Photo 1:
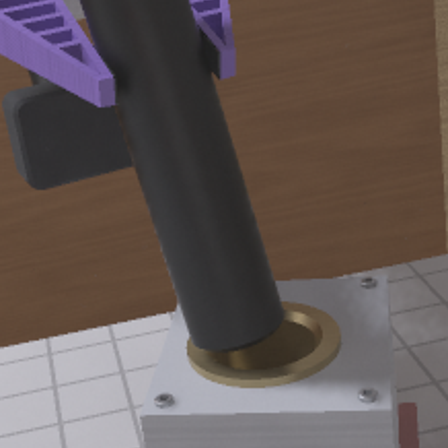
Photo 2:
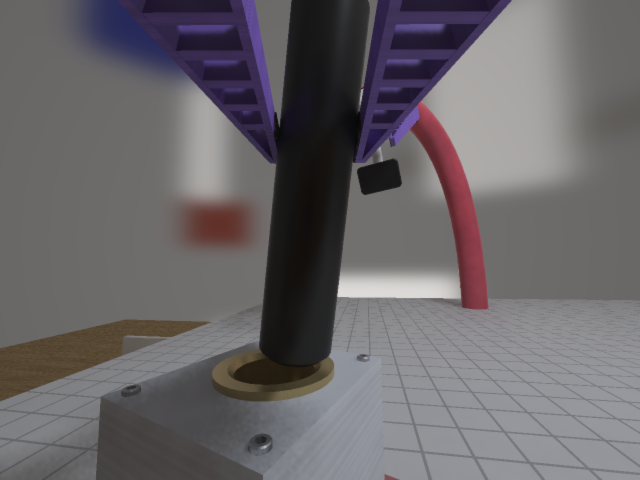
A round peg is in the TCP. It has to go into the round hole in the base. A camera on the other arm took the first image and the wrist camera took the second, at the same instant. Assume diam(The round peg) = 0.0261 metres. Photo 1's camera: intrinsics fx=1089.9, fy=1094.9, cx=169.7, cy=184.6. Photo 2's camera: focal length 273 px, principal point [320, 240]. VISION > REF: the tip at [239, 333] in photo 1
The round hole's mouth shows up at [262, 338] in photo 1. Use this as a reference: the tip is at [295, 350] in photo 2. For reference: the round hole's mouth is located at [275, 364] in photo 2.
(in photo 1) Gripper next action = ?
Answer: Tilt the round peg's top 10° right and 6° towards the camera, pivoting on its tip. Shift the round peg 6 mm right and 4 mm away from the camera. Then push it straight in.
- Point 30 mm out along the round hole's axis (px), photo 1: [250, 237]
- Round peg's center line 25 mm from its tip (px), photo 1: [212, 247]
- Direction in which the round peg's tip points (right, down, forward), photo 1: [0.30, 0.92, 0.23]
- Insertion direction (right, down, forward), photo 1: [0.14, 0.92, 0.36]
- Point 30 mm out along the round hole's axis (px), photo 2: [275, 280]
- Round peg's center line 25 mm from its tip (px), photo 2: [302, 283]
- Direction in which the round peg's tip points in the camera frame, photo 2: [-0.11, 0.99, 0.07]
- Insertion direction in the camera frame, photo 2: [0.01, 1.00, -0.09]
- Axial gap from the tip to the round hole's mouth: 4 mm
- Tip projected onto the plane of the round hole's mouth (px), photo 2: [295, 363]
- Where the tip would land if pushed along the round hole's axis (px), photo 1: [241, 347]

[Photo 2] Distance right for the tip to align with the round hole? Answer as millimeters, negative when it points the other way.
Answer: -7

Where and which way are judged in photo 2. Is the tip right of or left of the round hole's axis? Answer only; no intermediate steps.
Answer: Right
